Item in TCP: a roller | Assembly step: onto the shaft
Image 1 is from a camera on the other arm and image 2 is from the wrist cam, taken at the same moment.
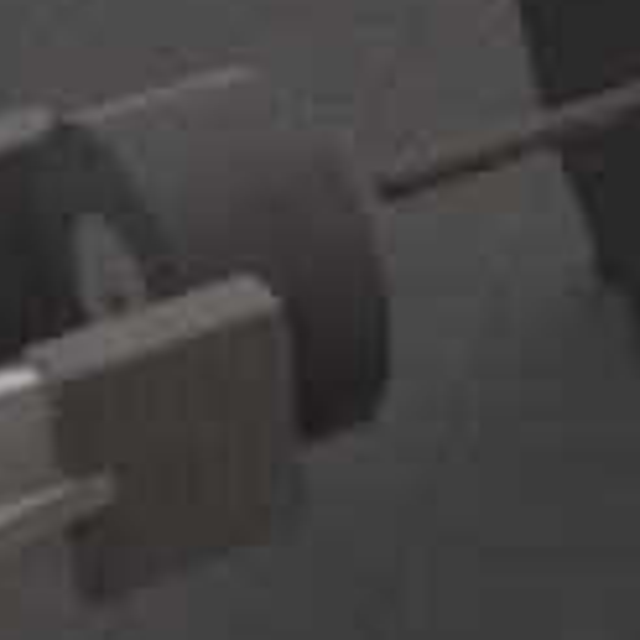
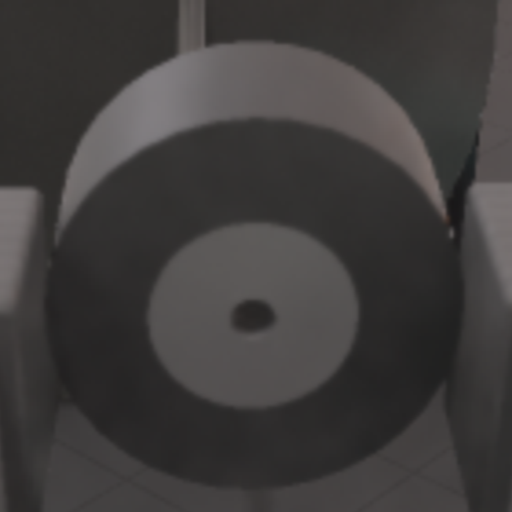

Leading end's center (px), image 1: (299, 248)
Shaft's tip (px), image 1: (380, 185)
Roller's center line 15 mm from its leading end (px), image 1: (156, 296)
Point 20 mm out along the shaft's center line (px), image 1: (200, 245)
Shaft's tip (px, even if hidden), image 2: (186, 171)
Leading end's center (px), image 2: (248, 224)
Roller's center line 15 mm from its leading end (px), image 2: (251, 298)
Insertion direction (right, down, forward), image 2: [0.04, -0.59, 0.80]
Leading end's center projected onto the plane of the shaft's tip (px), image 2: (245, 172)
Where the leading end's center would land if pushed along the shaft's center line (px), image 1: (412, 209)
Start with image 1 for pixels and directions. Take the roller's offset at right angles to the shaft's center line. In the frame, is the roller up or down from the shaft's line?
It's down from the line in the frame.
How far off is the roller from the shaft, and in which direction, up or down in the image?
3.2 mm down
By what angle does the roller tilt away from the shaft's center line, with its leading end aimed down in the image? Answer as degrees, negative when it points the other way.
0.0
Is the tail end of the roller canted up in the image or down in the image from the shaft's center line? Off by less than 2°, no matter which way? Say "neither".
neither
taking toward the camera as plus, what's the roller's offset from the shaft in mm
+5.3 mm
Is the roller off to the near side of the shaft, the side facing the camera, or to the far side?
near
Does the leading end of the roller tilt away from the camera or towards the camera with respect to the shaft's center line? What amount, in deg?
0.0°
